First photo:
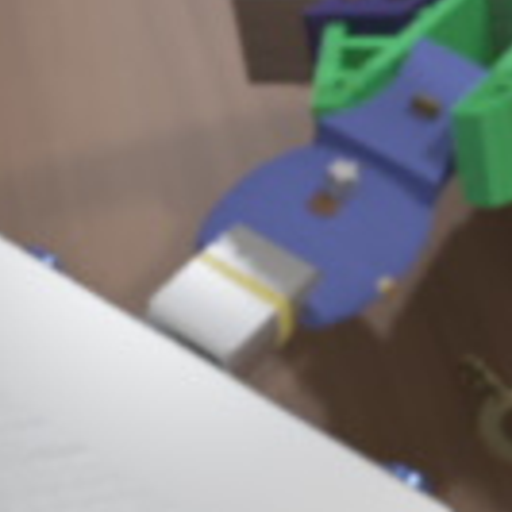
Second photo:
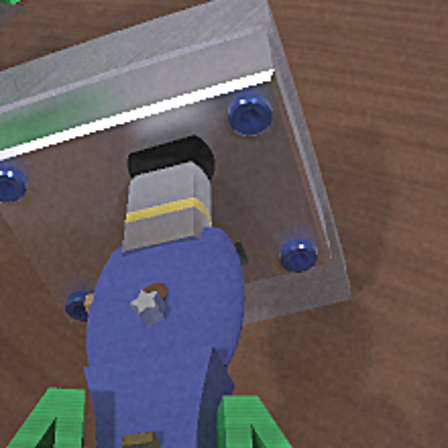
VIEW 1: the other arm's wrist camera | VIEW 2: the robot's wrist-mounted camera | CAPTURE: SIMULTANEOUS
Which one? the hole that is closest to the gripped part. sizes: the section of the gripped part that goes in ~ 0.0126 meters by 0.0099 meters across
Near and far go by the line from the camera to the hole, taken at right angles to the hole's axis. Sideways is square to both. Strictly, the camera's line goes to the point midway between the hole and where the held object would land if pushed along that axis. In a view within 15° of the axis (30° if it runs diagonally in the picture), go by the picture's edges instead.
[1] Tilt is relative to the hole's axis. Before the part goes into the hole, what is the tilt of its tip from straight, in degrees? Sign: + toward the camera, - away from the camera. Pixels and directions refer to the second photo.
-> +4°
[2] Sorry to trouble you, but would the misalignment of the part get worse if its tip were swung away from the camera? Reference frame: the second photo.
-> No
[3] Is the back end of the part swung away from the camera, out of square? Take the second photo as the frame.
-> Yes
